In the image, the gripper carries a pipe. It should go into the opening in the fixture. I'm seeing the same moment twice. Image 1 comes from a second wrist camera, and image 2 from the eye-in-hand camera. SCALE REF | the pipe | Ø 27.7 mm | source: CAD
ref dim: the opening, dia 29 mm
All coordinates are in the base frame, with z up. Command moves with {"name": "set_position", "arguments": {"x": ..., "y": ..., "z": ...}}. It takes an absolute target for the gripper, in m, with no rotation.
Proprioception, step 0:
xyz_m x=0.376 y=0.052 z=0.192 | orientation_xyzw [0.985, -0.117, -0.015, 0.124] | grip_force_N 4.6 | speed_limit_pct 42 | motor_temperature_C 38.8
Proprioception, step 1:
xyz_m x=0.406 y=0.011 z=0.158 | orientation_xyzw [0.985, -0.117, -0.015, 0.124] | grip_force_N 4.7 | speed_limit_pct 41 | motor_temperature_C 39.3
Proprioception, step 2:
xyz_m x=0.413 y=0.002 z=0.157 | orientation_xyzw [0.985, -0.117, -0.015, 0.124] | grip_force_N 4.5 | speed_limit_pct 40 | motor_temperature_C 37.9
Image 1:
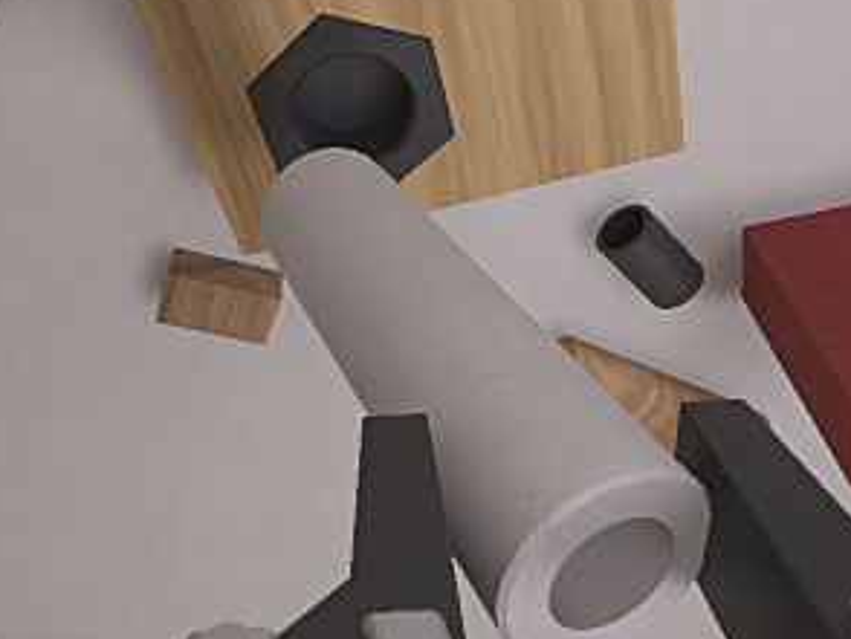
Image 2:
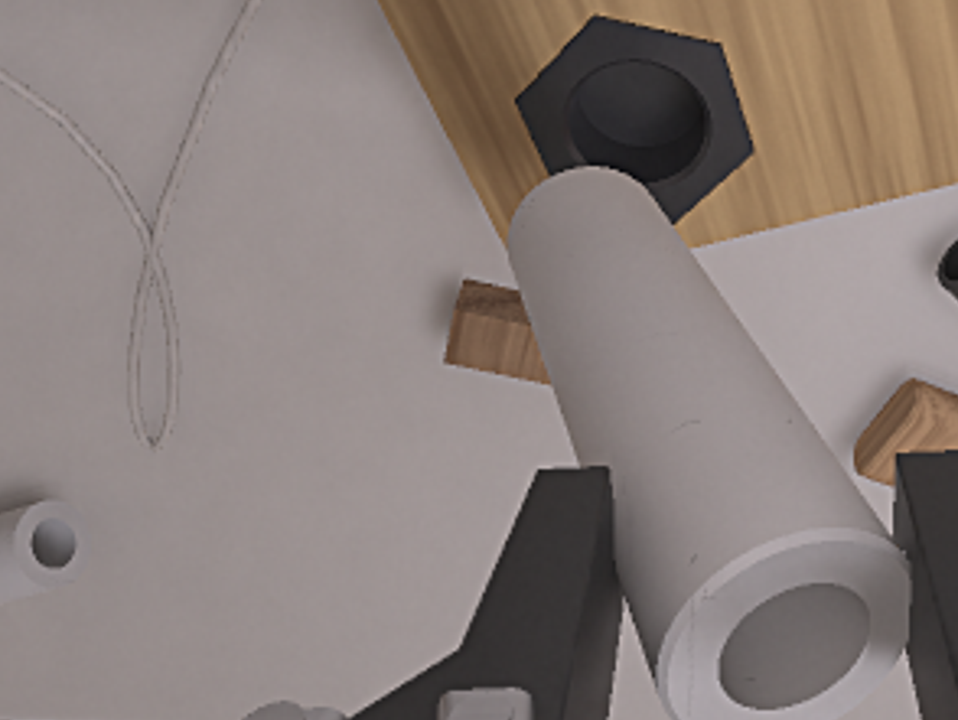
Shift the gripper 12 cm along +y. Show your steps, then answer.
Now at x=0.413 y=0.002 z=0.157
Move by x=0.000 y=0.120 z=0.000
x: 0.413 + 0.000 = 0.413
y: 0.002 + 0.120 = 0.122
z: 0.157 + 0.000 = 0.157
Answer: {"name": "set_position", "arguments": {"x": 0.413, "y": 0.122, "z": 0.157}}

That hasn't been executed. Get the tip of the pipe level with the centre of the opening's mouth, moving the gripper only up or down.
{"name": "set_position", "arguments": {"x": 0.413, "y": 0.002, "z": 0.114}}

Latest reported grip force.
4.5 N
